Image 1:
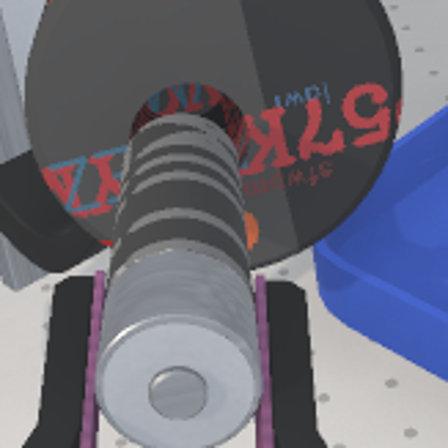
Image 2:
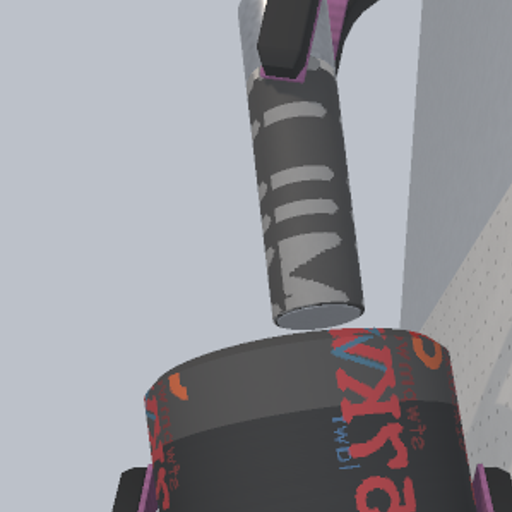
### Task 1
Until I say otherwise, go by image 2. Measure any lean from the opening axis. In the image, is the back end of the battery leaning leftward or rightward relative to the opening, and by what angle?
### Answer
Rightward, 2°
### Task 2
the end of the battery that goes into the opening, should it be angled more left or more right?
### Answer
right
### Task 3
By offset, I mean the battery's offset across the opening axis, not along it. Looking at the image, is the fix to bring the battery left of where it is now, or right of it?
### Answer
The fix is to bring it left.
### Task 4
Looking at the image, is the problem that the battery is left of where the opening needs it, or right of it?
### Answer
It's right of it.
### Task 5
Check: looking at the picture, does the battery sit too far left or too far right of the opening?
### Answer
Too far right
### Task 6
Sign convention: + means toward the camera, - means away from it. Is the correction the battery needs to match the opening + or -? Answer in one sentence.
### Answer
The correction is -.
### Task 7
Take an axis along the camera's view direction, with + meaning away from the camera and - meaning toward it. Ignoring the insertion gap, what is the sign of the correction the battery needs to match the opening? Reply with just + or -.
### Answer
+
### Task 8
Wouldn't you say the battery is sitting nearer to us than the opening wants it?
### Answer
Yes
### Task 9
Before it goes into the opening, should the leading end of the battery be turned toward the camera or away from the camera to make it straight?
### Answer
toward
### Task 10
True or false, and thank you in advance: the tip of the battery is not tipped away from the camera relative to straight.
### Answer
False
